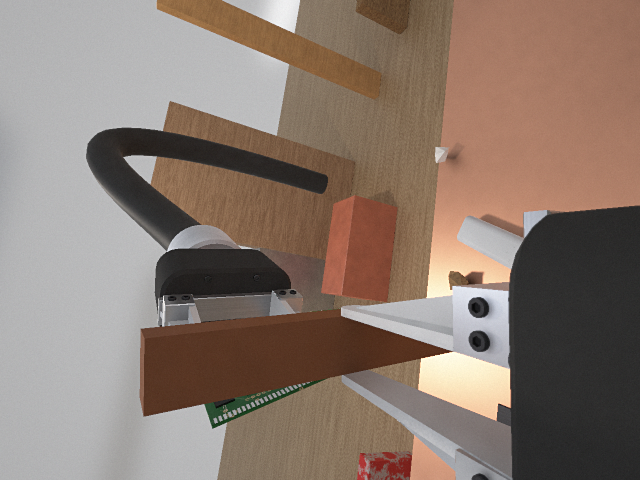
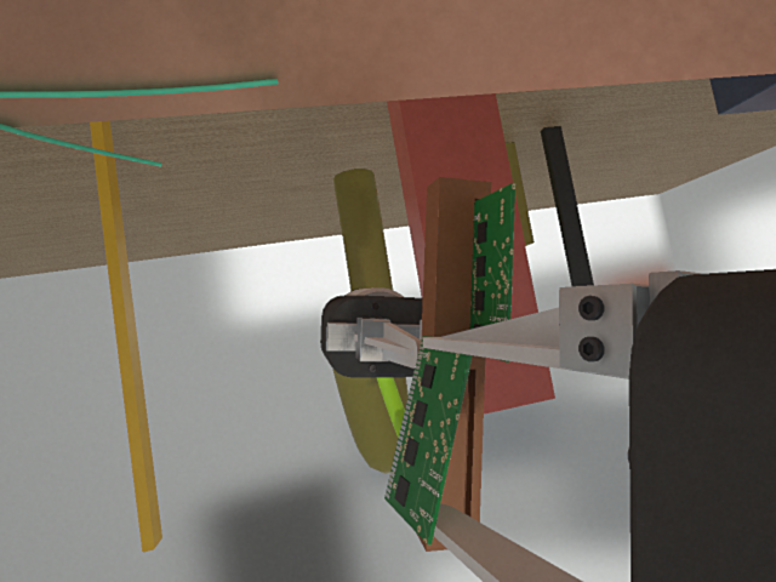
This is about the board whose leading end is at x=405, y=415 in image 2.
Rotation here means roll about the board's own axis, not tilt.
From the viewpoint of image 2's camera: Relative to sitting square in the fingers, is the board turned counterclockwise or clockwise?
Clockwise

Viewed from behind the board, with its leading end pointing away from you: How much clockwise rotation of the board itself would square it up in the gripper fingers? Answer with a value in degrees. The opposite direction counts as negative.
-14

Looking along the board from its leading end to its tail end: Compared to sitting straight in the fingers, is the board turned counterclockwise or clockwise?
Counterclockwise

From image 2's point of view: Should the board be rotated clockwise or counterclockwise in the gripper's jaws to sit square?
Counterclockwise
